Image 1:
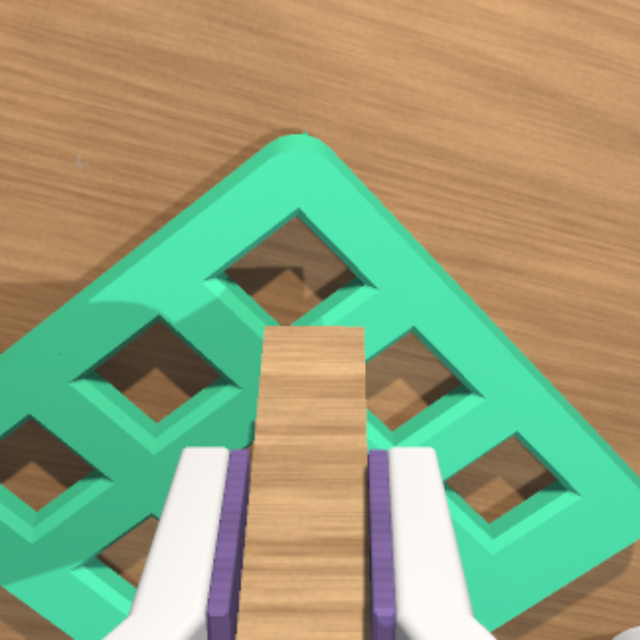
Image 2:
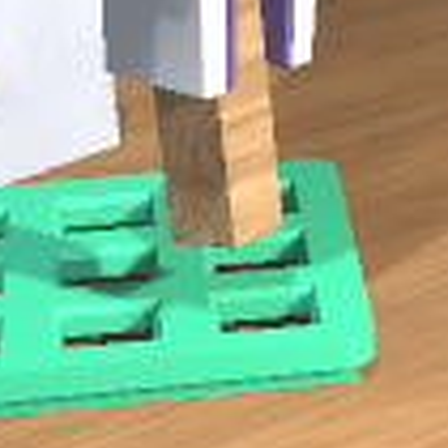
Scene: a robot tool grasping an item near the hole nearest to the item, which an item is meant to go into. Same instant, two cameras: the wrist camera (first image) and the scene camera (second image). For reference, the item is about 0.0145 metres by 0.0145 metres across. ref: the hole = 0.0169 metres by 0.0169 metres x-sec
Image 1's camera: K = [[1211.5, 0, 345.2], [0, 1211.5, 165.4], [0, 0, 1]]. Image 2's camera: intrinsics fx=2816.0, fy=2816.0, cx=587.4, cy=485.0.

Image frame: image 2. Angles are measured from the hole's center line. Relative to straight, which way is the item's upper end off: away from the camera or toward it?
Its upper end is off away from the camera.
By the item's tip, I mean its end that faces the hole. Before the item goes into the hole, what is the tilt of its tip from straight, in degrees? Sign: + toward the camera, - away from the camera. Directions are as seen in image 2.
+6°
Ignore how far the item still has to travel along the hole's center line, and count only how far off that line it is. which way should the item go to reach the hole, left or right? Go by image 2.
right
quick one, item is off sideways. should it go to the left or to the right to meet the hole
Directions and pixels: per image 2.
to the right
